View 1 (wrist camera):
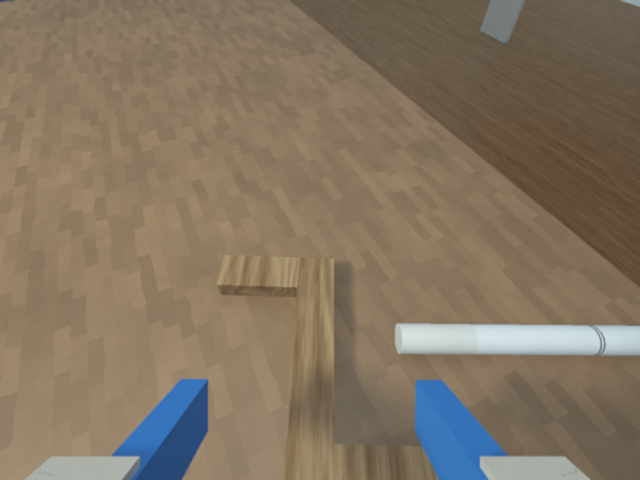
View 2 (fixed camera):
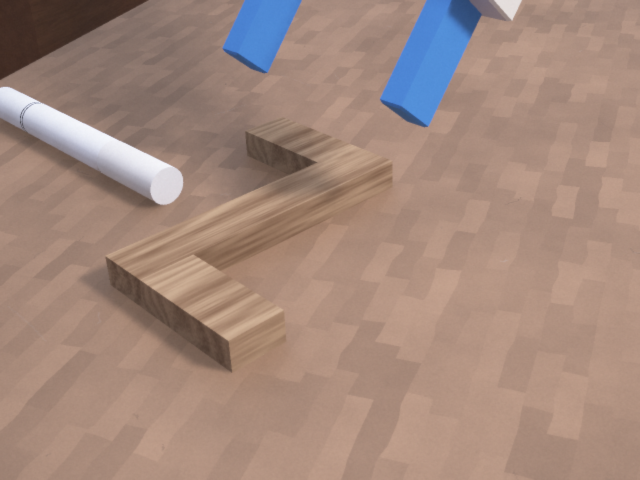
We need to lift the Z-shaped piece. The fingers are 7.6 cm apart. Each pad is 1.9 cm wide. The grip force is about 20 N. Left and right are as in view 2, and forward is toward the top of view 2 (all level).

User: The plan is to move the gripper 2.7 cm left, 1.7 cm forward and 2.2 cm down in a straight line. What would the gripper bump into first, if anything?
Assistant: Nothing
